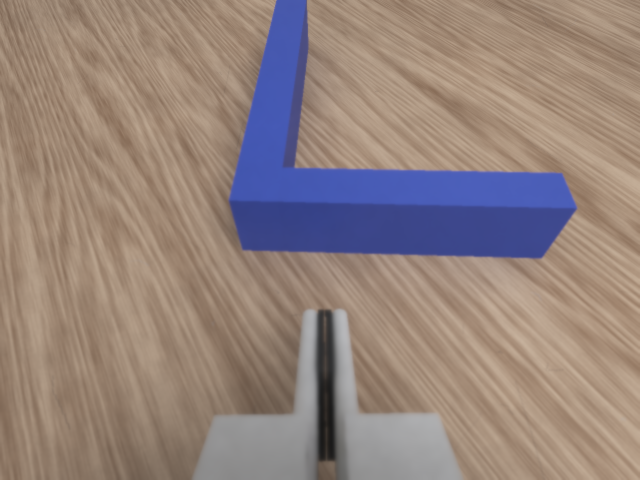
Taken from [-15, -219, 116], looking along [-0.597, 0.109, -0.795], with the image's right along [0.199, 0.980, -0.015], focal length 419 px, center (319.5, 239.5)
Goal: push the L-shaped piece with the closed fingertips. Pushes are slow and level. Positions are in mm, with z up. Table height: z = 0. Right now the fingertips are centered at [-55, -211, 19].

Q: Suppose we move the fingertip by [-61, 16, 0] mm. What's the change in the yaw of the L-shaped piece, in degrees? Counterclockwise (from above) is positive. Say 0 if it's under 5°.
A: 0
